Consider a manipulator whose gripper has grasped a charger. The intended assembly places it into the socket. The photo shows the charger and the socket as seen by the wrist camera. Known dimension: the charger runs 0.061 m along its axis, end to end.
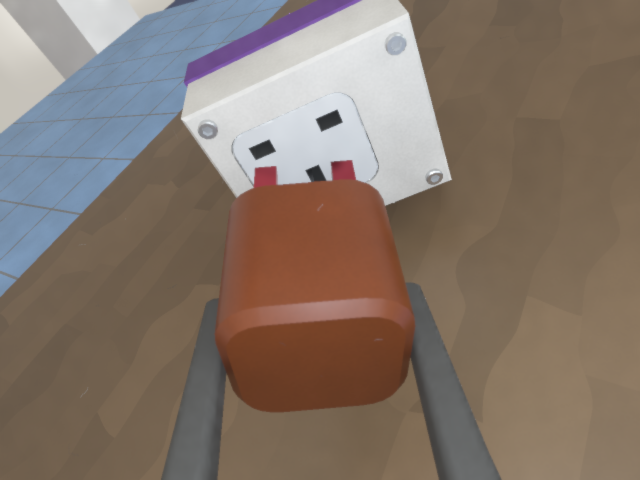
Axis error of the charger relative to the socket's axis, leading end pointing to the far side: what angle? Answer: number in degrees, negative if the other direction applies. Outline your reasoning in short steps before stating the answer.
Leading end at (306, 193)
50 mm back along its center line: (315, 328)
If it were straight, that would be at (327, 325)
The difference has a component of 1.9 px to the far side
At about 2.63 px/mm, that's 1.9 / 2.63 = 0.7 mm
Its rear end leans asin(0.7 / 50) = 1° that way, so its leading end points to the near side
Answer: -1

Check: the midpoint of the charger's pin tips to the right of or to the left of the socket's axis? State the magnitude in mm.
left, 2.3 mm

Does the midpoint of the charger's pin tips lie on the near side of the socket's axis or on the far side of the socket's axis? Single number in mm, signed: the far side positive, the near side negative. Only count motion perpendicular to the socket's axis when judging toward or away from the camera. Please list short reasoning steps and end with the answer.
Leading end at (306, 193), socket at (307, 159)
Gap along the axis ≈ 8.8 mm
Pushed straight in, it lands at (303, 177)
Its miss has a component of 16.6 px to the far side
Scale that way ≈ 2.64 px/mm
Offset = 16.6 / 2.64 = 6.3 mm
Answer: +6.3

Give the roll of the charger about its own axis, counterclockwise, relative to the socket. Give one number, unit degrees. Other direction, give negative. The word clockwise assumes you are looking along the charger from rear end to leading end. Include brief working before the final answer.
Across its leading end, its midline runs from (260, 197) to (352, 190)
Matched to the socket, that would run from (265, 209) to (349, 177)
So it's rolled about 19° clockwise
Answer: -19

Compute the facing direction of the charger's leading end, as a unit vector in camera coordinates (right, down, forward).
[-0.07, -0.69, 0.72]
